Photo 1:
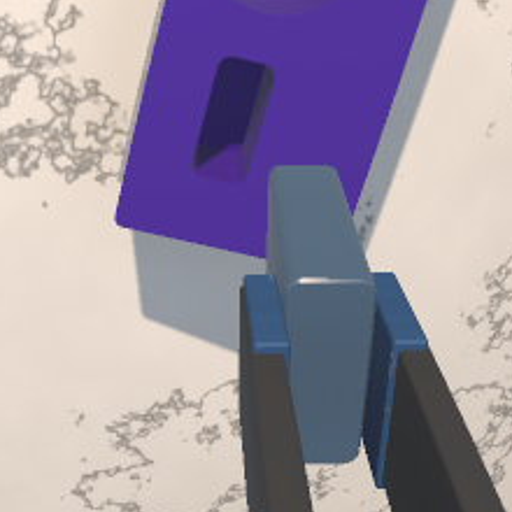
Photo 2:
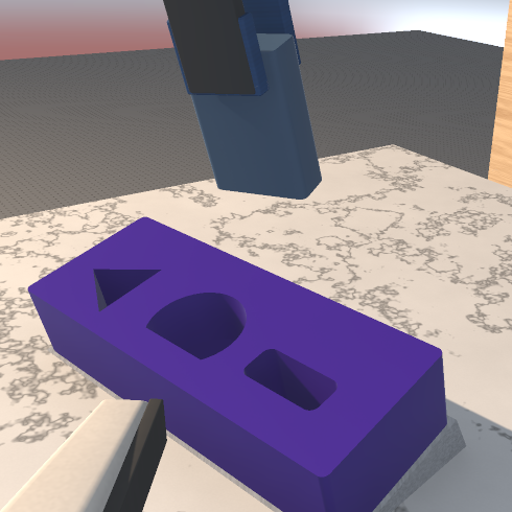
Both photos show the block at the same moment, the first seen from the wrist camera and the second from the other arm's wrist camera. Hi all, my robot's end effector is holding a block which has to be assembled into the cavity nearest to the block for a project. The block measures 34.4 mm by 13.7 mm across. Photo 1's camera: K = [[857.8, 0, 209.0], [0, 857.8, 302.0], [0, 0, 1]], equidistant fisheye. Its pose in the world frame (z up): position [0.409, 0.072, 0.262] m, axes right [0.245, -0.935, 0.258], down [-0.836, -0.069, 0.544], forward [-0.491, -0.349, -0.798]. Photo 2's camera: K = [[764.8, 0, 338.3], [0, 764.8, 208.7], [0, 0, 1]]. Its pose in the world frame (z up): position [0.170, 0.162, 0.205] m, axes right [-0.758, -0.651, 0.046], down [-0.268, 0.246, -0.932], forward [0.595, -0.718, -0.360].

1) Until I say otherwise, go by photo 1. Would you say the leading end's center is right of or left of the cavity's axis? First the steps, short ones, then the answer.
Leading end at (300, 244), cavity at (232, 121)
Gap along the axis ≈ 77.4 mm
Pushed straight in, it lands at (272, 122)
Its miss has a component of 39.3 px right
Scale that way ≈ 3.51 px/mm
Offset = 39.3 / 3.51 = 11.2 mm
=> right

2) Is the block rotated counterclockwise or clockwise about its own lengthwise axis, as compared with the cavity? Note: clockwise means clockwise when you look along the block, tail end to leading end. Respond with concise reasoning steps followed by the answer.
Across its leading end, its midline runs from (268, 243) to (331, 244)
Matched to the cavity, that would run from (269, 236) to (330, 251)
So it's rolled about 14° counterclockwise
=> counterclockwise

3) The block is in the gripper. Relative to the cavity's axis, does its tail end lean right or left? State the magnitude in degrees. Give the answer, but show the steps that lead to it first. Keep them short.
Leading end at (300, 244)
30 mm back along its center line: (313, 317)
If it were straight, that would be at (317, 321)
The difference has a component of 2.8 px left
At about 5.77 px/mm, that's 2.8 / 5.77 = 0.5 mm
Its tail end leans asin(0.5 / 30) = 1° that way, so its leading end points right
=> 1° left

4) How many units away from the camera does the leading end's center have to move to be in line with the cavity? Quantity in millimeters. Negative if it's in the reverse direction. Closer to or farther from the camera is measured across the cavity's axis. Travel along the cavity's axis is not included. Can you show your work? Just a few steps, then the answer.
Photo 1: leading end at (300, 244), cavity at (232, 121)
Photo 2: leading end at (269, 184), cavity at (289, 378)
Let g be the gap along the axis, d the offset away from photo 1's camera, and s the offset to the right in photo 1
s ≈ 11.2 mm
In photo 1 it looks 25.9 mm out along the axis: 0.32 g + 0.95 d - 0.07 s = 25.9
In photo 2 it looks 61.8 mm out along the axis: 0.72 g - 0.33 d + 0.61 s = 61.8
Solving: g = 77.3 mm, d = 2.1 mm
=> -2.1

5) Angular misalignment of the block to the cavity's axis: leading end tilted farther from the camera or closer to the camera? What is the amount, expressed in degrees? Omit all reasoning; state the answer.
2° farther
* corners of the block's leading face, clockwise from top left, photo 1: (270, 166), (336, 166), (326, 315), (266, 315)
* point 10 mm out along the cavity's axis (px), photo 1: (233, 133)
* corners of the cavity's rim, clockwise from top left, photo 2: (239, 371), (269, 346), (342, 384), (311, 413)
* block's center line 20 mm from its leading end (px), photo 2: (256, 130)
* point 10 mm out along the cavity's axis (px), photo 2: (285, 358)
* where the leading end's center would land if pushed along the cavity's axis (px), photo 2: (304, 357)
